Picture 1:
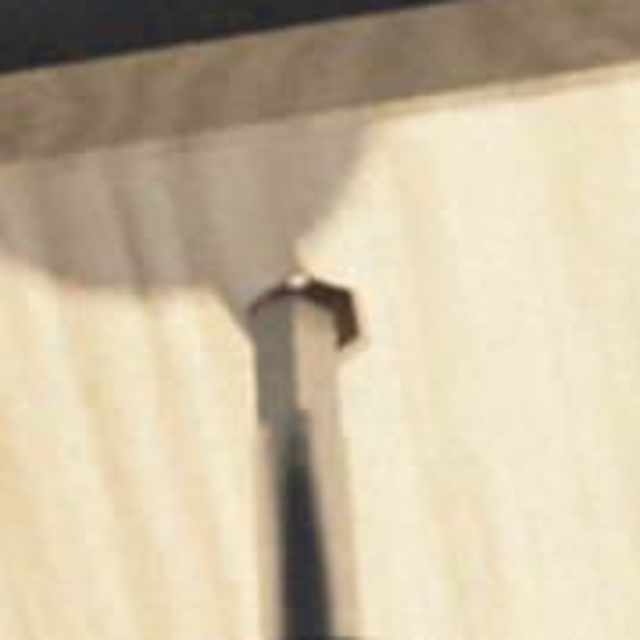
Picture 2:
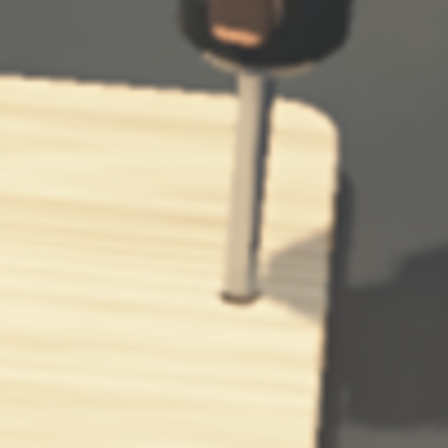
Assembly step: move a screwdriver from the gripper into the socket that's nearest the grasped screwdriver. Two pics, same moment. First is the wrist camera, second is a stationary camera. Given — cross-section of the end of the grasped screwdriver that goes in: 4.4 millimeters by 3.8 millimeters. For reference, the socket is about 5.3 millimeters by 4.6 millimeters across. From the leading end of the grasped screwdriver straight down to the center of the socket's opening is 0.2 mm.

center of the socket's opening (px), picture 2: [238, 293]
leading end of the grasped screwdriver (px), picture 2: [239, 289]
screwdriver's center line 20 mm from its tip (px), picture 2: [251, 151]
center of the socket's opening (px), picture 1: [309, 325]
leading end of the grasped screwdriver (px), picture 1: [292, 330]
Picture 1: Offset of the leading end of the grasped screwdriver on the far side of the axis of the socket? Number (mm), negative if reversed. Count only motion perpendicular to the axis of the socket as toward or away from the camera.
0.1
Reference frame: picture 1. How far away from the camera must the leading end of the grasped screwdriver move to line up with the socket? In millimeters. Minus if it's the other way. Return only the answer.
-0.1
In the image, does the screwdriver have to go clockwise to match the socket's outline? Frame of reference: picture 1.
No.
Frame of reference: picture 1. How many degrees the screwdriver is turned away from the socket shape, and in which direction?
10° clockwise
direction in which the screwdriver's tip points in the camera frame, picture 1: [-0.06, -0.53, 0.84]
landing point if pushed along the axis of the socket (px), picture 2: [239, 290]
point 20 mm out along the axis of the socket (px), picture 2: [250, 152]
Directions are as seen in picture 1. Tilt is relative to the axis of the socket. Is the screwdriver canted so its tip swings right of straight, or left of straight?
Left
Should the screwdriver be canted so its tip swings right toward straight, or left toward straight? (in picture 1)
Right
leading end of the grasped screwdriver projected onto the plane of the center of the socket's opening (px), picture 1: [292, 328]
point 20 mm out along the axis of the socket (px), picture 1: [309, 579]
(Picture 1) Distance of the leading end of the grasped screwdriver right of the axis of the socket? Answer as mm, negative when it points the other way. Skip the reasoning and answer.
-0.8
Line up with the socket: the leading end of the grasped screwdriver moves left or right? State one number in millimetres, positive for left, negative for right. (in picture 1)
-0.8
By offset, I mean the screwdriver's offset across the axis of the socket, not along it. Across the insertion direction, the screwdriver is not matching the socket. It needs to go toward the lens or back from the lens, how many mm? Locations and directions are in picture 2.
Toward the lens, 0.8 mm.
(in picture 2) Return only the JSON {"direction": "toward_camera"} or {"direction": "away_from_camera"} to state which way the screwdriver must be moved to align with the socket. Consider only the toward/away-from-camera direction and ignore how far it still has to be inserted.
{"direction": "toward_camera"}
